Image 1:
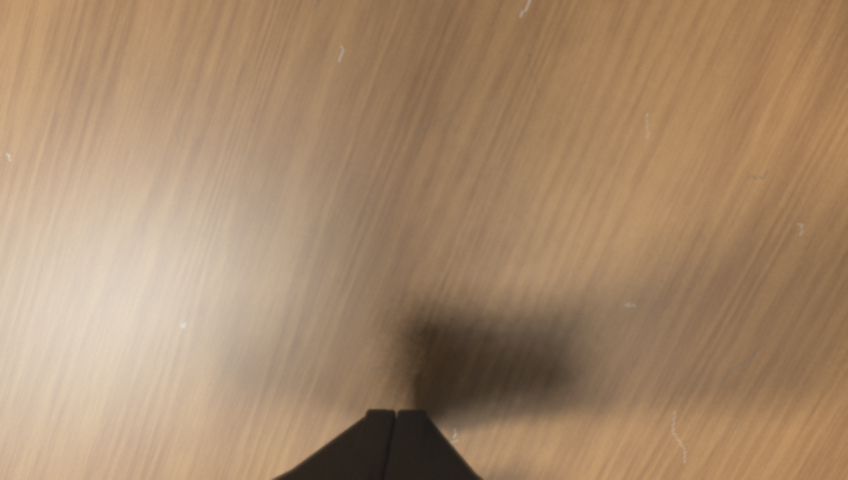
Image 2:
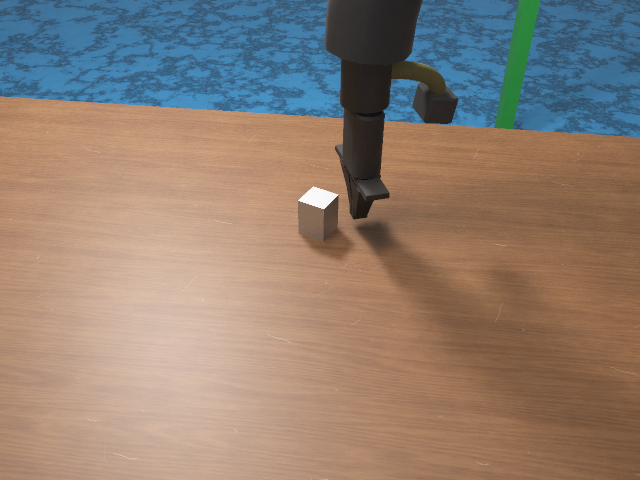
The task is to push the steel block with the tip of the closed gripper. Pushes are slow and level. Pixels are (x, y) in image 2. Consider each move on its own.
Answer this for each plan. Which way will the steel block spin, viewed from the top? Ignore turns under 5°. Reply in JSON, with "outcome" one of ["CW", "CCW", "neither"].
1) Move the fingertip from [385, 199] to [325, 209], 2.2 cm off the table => {"outcome": "neither"}
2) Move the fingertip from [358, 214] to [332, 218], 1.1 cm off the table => {"outcome": "neither"}
